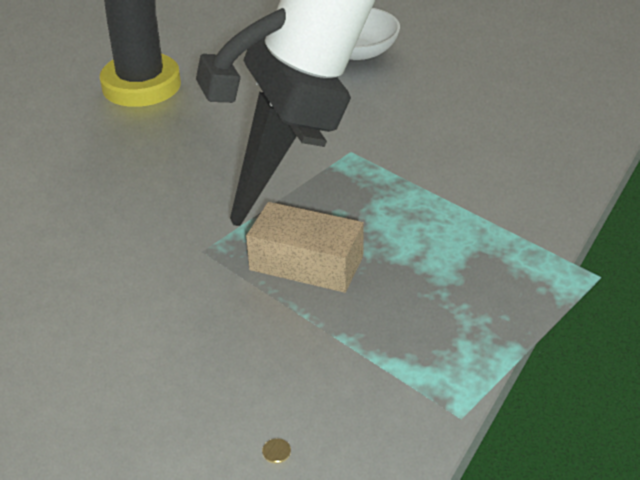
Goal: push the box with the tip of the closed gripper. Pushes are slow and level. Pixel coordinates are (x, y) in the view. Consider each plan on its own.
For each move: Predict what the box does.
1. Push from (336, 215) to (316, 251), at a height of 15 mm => It slides, and turns clockwise by about 20° (seen from above).
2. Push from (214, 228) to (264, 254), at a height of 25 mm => It slides, and turns counterclockwise by about 20° (seen from above).
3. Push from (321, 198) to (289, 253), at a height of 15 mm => It slides, and turns counterclockwise by about 30° (seen from above).
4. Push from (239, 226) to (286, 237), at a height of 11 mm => It slides, and turns clockwise by about 25° (seen from above).
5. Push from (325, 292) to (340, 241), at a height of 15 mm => It slides, and turns counterclockwise by about 55° (seen from above).
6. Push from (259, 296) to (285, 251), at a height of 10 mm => It slides, and turns clockwise by about 35° (seen from above).
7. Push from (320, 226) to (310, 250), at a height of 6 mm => It slides along with almost no turn.
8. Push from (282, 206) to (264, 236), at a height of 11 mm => It slides, and turns counterclockwise by about 15° (seen from above).
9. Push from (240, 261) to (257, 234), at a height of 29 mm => It slides, and turns clockwise by about 25° (seen from above).
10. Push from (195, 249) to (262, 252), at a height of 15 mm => It slides along with almost no turn.
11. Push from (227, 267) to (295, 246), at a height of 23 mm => It slides, and turns clockwise by about 25° (seen from above).
